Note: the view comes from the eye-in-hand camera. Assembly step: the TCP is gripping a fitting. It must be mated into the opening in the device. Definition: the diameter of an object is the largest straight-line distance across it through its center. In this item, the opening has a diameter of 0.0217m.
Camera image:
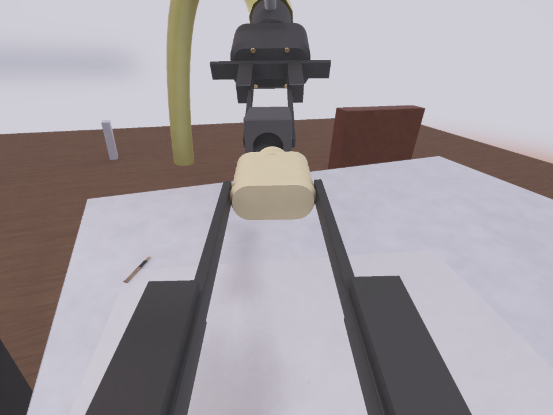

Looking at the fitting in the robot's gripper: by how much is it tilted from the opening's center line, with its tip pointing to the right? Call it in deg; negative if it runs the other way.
-1

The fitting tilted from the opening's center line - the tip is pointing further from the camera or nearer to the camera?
Nearer

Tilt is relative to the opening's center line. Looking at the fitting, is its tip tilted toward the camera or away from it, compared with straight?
toward

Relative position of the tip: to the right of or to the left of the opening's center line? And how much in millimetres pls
3.4 mm right

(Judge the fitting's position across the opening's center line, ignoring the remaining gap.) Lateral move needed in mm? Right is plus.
-3.4 mm

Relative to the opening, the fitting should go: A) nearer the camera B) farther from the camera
A

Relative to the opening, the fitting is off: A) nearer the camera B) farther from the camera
B

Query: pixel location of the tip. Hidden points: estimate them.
[272, 161]

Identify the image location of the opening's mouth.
[268, 148]

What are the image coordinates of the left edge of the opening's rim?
[252, 146]

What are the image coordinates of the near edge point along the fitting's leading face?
[273, 146]

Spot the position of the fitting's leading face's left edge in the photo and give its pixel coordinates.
[256, 160]

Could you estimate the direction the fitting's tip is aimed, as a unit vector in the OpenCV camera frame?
[-0.02, -0.52, 0.85]

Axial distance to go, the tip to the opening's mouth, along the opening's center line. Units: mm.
Unclear at this size: roughly 7 to 29 mm. A closer look would settle it.

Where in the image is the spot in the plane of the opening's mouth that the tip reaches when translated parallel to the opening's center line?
[272, 151]
